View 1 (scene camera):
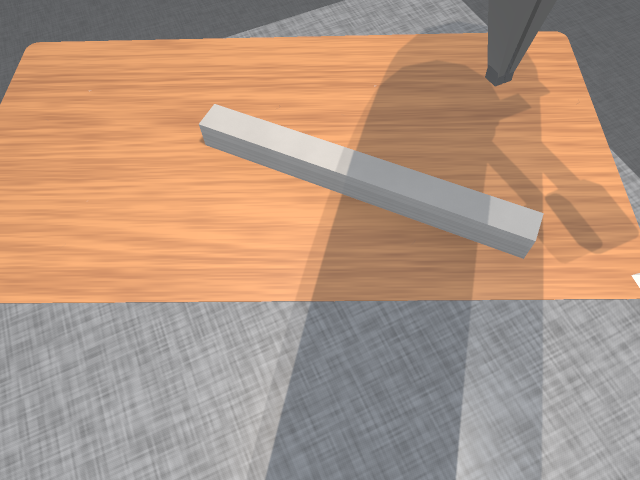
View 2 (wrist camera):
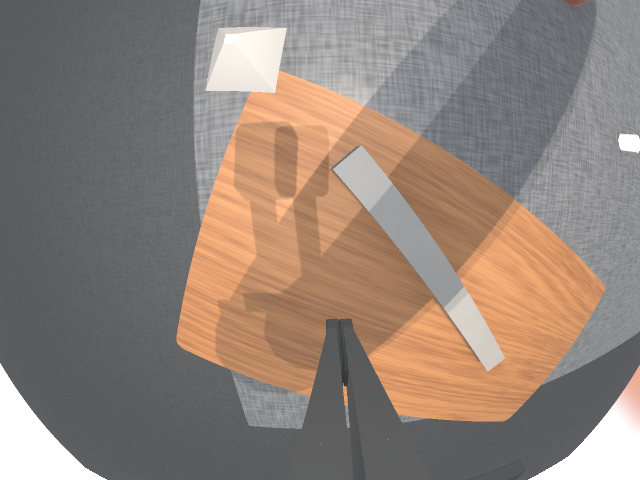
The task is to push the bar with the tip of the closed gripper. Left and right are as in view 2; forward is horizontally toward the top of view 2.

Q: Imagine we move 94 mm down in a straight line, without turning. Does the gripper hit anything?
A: Yes
